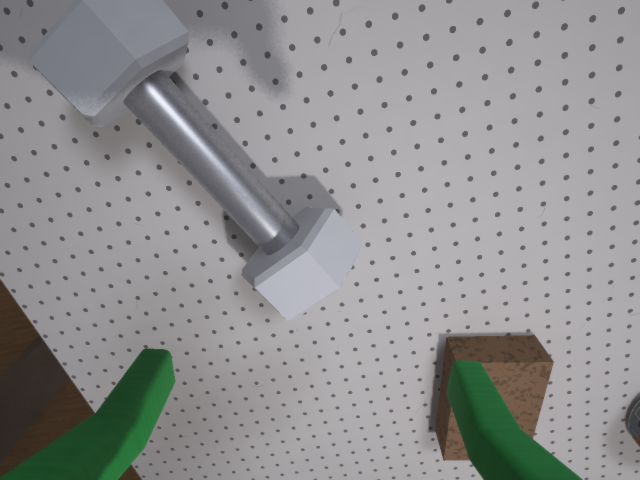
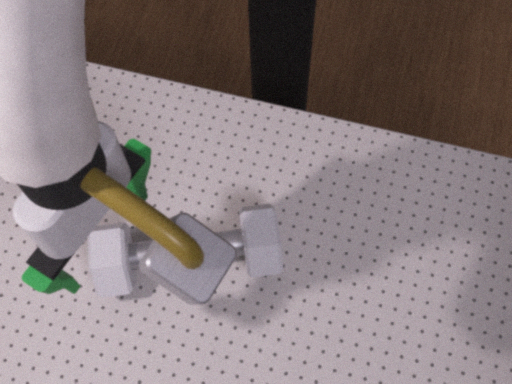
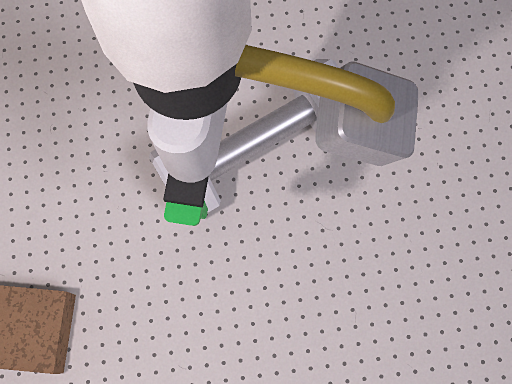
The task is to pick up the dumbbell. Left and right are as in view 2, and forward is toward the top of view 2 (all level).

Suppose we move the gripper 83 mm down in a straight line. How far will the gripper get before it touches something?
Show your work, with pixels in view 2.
Path of the gripper's tip: (105, 239) to (127, 274)
Height above the table: 149 mm to 67 mm
Nothing is in the way.
Answer: All the way
